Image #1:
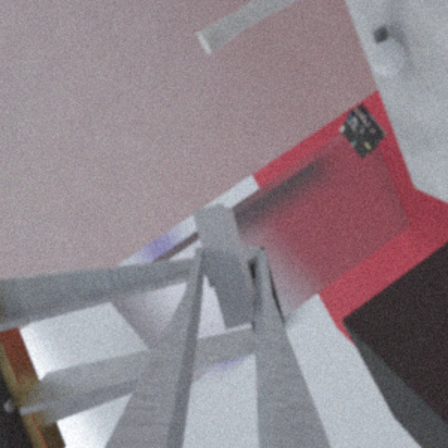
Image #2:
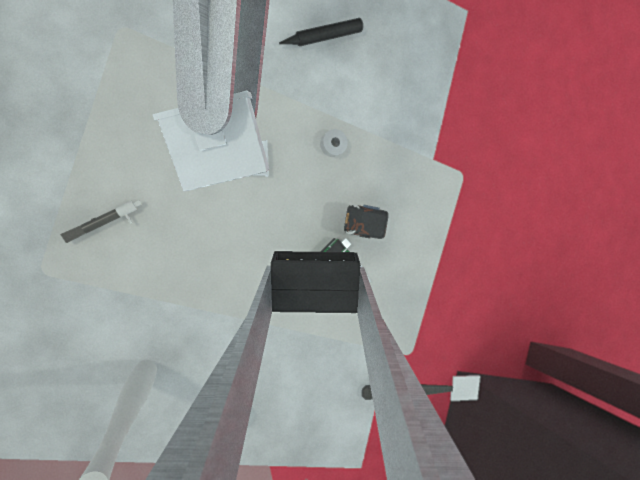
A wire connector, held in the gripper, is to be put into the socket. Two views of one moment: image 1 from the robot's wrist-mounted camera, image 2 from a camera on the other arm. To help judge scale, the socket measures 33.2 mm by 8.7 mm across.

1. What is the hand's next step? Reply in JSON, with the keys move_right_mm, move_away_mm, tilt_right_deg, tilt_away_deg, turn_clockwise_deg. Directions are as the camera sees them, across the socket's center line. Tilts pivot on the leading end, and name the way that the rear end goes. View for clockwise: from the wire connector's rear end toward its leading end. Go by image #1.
{"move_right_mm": 11.3, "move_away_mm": 32.8, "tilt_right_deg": 3, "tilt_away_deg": 14, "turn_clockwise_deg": 1}

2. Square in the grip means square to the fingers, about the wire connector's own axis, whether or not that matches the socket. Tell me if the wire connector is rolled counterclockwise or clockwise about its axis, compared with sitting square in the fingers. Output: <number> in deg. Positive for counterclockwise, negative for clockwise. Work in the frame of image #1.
19
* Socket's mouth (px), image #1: (262, 308)
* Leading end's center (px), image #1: (232, 257)
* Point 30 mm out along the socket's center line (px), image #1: (263, 344)
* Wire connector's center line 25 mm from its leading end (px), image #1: (225, 264)
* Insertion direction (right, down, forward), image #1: [0.03, -0.23, 0.97]
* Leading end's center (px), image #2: (227, 180)
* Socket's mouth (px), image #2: (315, 256)
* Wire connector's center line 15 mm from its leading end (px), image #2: (215, 141)
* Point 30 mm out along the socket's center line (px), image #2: (316, 186)
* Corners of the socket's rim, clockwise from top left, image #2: (277, 252), (353, 253), (355, 261), (275, 260)
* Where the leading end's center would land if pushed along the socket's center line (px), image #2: (232, 256)
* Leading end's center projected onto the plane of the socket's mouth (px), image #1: (235, 231)
